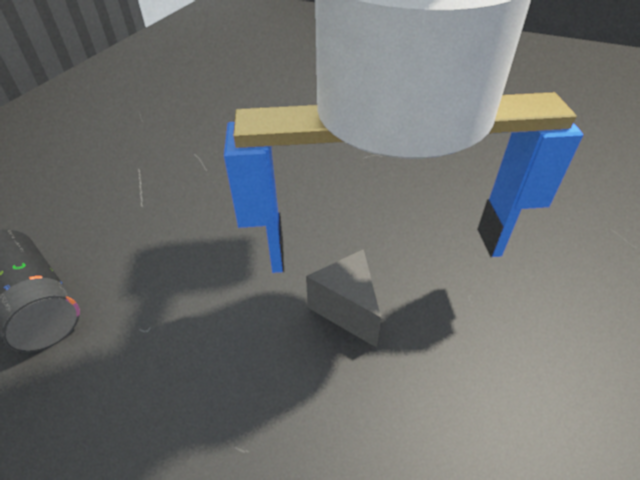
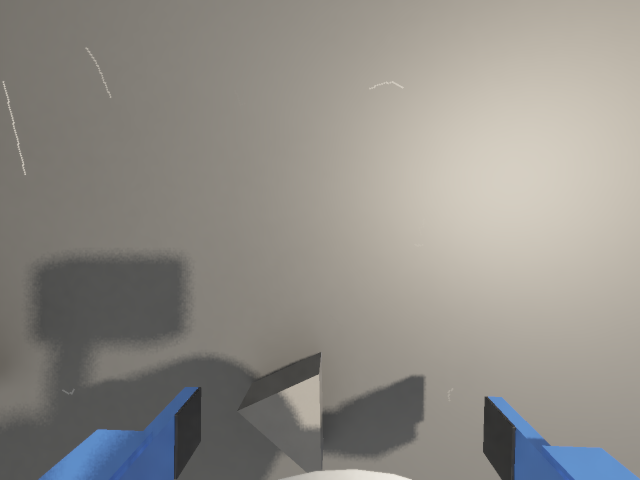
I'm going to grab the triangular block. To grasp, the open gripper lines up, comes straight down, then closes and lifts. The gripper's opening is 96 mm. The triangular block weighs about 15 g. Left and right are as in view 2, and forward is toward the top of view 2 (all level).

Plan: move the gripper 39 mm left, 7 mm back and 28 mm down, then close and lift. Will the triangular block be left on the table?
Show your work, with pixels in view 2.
Open fingertips: [133, 396] and [360, 403]
Their height above the table: 8 mm
Way in: clear.
The fingers overlap it by 18 mm from their tips.
Width at the pads: 30 mm
Once gripped, the pads press on it head-on.
Weight: about 15 g
Center of mass: [295, 407], 4 mm horizontally from the middle of where it's gripped
The pads can hold that.
Answer: No

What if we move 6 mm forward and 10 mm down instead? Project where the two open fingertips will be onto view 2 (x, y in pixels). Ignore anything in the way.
[211, 386] and [474, 394]
